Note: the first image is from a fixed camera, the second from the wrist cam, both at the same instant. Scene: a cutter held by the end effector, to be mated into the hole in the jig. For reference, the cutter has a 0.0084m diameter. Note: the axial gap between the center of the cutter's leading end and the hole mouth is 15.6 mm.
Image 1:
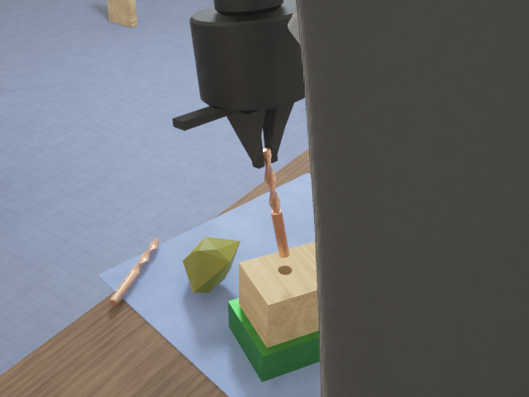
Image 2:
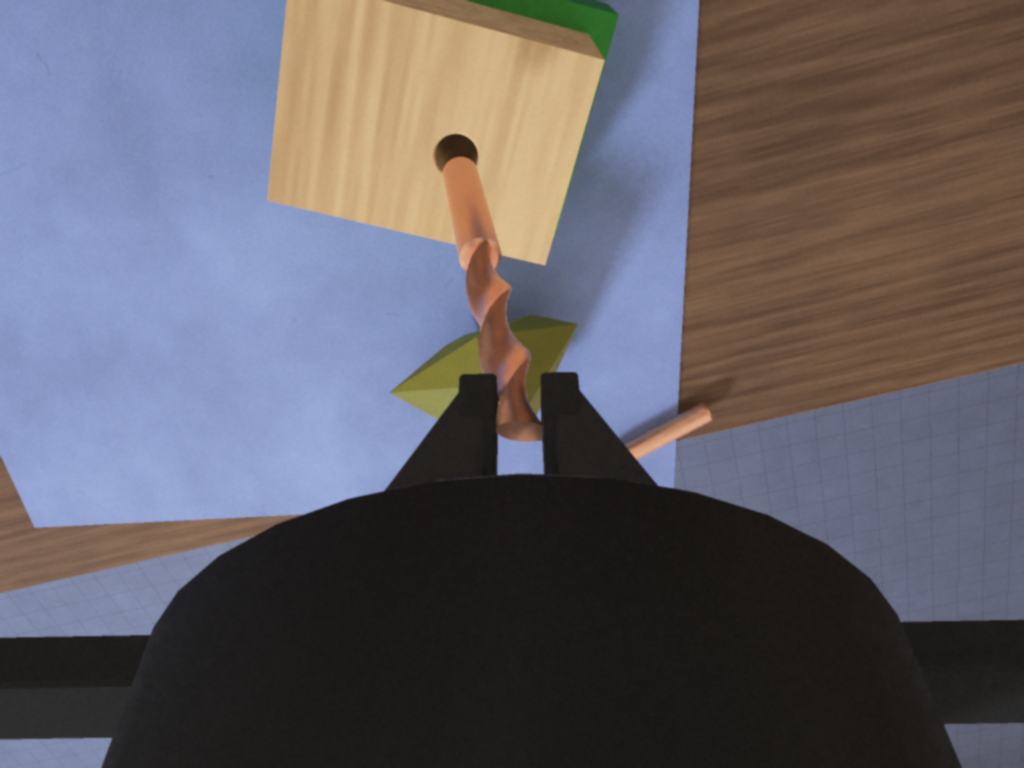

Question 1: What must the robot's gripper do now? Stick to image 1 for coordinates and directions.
Swing the cutter's tail end 10.6° right, pivoting on its leading end. Shift the cutter 0.0010 m right and 0.0014 m away from the camera. Then slide it straight in.
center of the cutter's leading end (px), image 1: (284, 255)
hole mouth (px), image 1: (285, 270)
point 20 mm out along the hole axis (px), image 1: (286, 249)
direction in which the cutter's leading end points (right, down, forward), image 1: [0.16, 0.82, 0.55]
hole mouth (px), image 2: (456, 156)
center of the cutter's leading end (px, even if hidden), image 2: (459, 172)
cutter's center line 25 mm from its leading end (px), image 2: (471, 219)
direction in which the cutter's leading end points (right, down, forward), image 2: [-0.15, -0.60, 0.79]
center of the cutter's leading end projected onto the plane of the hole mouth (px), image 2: (463, 154)
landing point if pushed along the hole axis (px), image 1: (283, 271)
